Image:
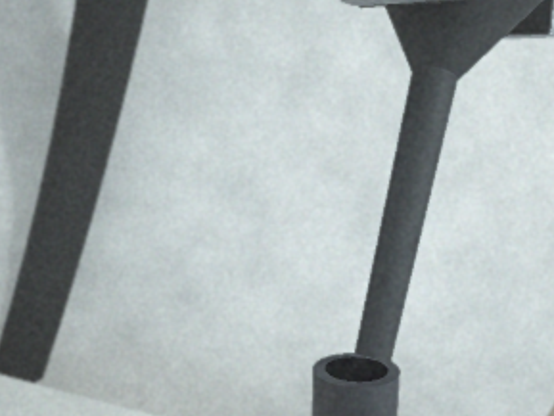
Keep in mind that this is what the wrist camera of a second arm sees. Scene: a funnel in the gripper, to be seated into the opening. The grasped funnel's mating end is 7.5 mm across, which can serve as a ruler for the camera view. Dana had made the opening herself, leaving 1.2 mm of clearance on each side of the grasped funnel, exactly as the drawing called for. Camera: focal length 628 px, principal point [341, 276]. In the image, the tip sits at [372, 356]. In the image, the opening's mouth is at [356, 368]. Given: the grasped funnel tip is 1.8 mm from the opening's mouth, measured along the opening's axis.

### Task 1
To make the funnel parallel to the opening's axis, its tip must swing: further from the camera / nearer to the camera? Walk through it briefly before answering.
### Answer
If it were straight, the funnel would be seen about 68° from end-on
It's seen about 85° from end-on
Its tail end leans 85 - 68 = 17° further from the camera, so its tip points nearer to the camera
Final answer: further
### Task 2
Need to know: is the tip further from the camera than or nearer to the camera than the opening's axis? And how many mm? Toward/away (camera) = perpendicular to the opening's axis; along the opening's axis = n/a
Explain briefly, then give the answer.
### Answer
Tip at [372, 356], opening at [356, 368]
Gap along the axis ≈ 1.8 mm
Pushed straight in, it lands at [372, 367]
Its miss has a component of 2.6 px further from the camera
Scale that way ≈ 2.48 px/mm
Offset = 2.6 / 2.48 = 1.0 mm
Final answer: further, 1.0 mm
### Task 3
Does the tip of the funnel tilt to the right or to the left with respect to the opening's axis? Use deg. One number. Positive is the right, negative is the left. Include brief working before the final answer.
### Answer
Tip at [372, 356]
50 mm back along its center line: [440, 47]
If it were straight, that would be at [389, 14]
The difference has a component of 58.5 px to the right
At about 6.8 px/mm, that's 58.5 / 6.8 = 8.6 mm
Its tail end leans asin(8.6 / 50) = 10° that way, so its tip points to the left
Final answer: -10
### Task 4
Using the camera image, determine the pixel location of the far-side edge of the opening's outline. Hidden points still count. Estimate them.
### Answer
[357, 357]
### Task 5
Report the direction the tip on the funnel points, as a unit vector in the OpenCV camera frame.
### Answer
[-0.22, 0.98, -0.03]
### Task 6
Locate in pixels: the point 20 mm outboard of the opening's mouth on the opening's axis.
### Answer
[361, 242]
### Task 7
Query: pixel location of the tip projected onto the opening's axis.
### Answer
[356, 358]
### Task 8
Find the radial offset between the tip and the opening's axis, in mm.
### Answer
2.7 mm
